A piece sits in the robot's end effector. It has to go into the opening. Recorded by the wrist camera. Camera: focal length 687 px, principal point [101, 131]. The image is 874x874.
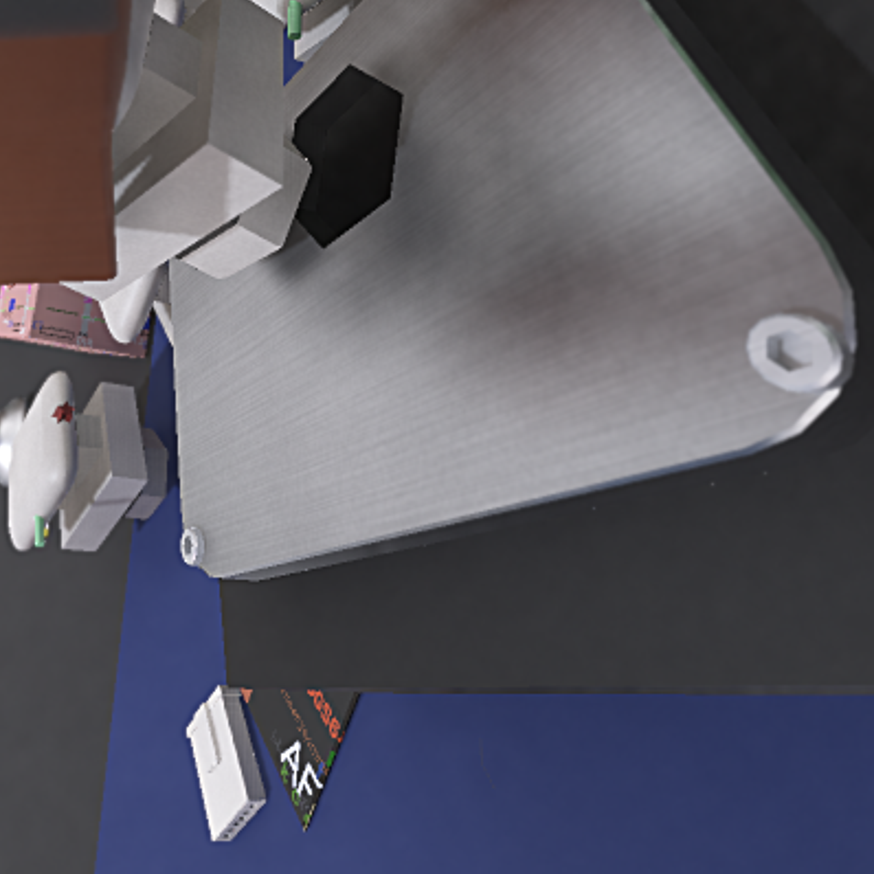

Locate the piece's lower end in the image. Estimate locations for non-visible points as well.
[254, 204]

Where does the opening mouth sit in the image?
[336, 154]

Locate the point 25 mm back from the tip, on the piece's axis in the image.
[145, 144]

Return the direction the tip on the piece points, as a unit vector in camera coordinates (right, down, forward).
[0.84, 0.46, 0.29]

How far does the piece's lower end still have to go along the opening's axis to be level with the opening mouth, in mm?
3 mm

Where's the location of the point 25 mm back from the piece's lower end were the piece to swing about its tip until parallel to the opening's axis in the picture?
[133, 173]

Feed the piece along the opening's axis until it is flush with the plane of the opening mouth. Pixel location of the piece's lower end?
[270, 208]

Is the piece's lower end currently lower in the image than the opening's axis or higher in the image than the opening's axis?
Lower

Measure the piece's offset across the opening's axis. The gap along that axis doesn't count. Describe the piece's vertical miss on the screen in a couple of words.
Too far down

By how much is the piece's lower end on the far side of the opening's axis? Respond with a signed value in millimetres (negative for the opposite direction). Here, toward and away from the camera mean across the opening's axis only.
15

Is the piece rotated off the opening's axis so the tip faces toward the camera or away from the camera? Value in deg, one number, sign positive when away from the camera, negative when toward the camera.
1

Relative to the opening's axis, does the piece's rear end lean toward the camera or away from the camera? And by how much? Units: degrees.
Toward, 1°

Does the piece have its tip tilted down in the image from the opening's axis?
Yes

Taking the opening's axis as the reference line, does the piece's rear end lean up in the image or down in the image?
Up

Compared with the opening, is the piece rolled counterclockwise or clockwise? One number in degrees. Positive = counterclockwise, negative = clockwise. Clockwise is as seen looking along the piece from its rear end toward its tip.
-2

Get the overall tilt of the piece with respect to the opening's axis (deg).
13°
